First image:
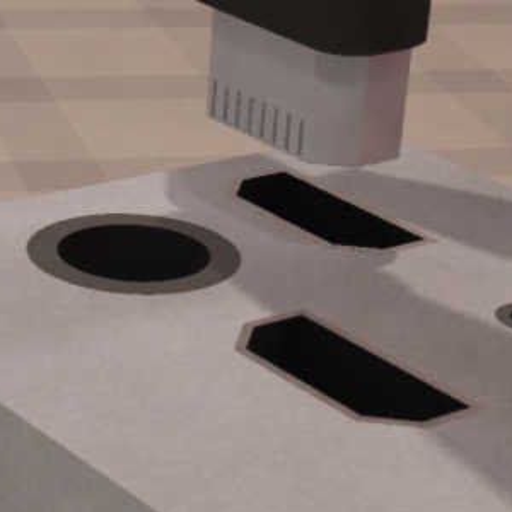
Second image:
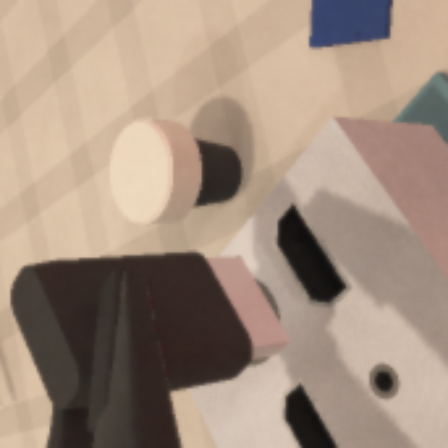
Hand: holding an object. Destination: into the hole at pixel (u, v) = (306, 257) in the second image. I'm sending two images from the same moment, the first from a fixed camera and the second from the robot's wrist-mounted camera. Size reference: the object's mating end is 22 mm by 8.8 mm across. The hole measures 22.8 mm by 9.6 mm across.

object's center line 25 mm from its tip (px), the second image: (160, 321)
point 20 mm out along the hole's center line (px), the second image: (238, 263)

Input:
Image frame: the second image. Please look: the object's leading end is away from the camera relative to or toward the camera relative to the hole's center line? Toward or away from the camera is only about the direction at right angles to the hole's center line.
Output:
away

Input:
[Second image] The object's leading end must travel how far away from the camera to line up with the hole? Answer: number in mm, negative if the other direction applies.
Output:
-5.2
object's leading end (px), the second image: (254, 309)
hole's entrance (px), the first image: (318, 212)
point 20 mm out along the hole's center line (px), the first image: (336, 23)
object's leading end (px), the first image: (289, 133)
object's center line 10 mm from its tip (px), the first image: (298, 32)
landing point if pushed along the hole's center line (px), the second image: (292, 304)
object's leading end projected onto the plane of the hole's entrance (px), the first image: (279, 245)

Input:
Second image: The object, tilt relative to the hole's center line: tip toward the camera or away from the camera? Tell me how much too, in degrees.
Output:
0°

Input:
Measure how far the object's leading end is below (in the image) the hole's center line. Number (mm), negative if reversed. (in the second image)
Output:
9.8
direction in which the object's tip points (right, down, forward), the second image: [0.78, -0.10, 0.62]
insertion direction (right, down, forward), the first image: [-0.07, 0.88, 0.48]

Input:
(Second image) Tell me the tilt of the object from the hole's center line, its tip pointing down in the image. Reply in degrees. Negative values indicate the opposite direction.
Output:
0
